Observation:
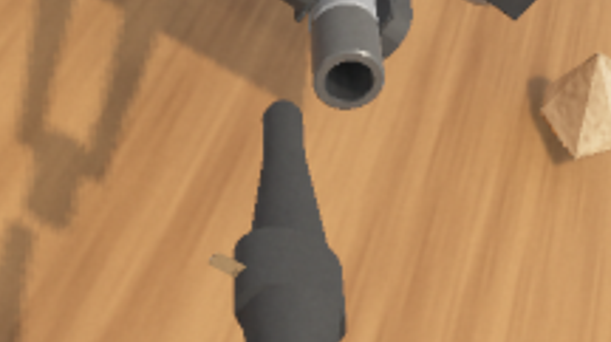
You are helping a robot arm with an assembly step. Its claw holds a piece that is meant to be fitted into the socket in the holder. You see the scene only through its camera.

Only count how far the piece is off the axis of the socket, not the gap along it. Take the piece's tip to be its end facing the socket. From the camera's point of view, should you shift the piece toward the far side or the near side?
The near side
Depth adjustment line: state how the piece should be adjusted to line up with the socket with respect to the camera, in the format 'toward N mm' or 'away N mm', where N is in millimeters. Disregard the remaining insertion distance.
toward 4 mm
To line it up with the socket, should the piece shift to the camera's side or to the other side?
the camera's side
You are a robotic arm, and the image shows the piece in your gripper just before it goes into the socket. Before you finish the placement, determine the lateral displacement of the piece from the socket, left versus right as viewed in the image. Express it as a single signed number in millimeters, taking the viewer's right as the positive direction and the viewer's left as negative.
-11 mm
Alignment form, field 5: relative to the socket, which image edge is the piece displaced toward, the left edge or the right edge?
Left edge
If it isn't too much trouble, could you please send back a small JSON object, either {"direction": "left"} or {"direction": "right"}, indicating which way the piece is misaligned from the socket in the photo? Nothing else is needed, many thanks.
{"direction": "left"}
